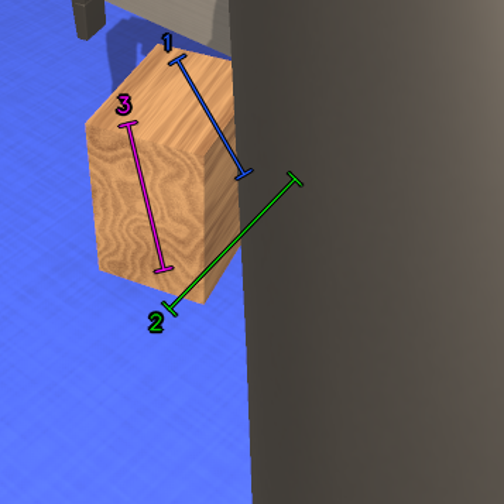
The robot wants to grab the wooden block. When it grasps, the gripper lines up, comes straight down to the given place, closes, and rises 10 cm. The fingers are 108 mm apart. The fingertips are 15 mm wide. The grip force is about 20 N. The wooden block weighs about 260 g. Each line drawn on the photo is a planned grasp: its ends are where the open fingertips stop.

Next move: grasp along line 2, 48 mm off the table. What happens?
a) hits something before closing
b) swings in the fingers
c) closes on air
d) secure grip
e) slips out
c
